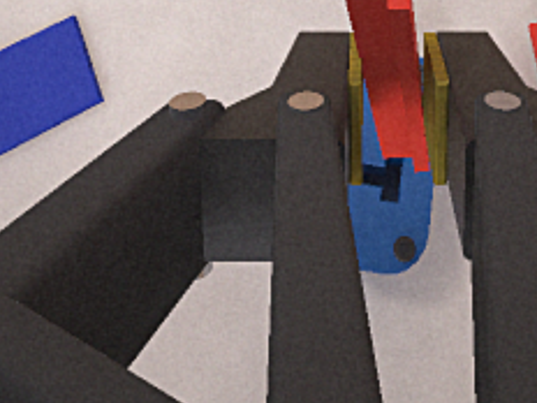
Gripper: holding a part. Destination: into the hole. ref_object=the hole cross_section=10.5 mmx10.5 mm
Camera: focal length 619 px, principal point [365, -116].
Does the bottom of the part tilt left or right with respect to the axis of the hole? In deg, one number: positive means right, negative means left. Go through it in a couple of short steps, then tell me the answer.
Bottom at [405, 149]
50 mm back along its center line: [379, 3]
If it were straight, that would be at [417, 75]
The difference has a component of 35.5 px left
At about 7.07 px/mm, that's 35.5 / 7.07 = 5.0 mm
Its tail end leans asin(5.0 / 50) = 6° that way, so its bottom points right
Final answer: 6
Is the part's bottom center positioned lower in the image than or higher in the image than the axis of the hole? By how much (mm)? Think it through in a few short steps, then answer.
Bottom at [405, 149], hole at [380, 176]
Gap along the axis ≈ 38.2 mm
Pushed straight in, it lands at [400, 179]
Its miss has a component of 3.3 px down in the image
Scale that way ≈ 4.31 px/mm
Offset = 3.3 / 4.31 = 0.8 mm
Final answer: 0.8 mm lower
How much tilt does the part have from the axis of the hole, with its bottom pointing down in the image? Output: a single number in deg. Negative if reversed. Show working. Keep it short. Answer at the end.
Bottom at [405, 149]
50 mm back along its center line: [379, 3]
If it were straight, that would be at [417, 75]
The difference has a component of 75.3 px up in the image
At about 6.86 px/mm, that's 75.3 / 6.86 = 11.0 mm
Its tail end leans asin(11.0 / 50) = 13° that way, so its bottom points down in the image
Final answer: 13
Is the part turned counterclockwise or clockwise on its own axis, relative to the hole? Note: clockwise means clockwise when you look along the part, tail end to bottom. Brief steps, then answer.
Across its bottom, its midline runs from [383, 149] to [428, 148]
Matched to the hole, that would run from [383, 146] to [428, 151]
So it's rolled about 9° counterclockwise
Final answer: counterclockwise
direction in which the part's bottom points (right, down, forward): [0.12, 0.72, 0.68]
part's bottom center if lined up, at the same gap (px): [380, 145]
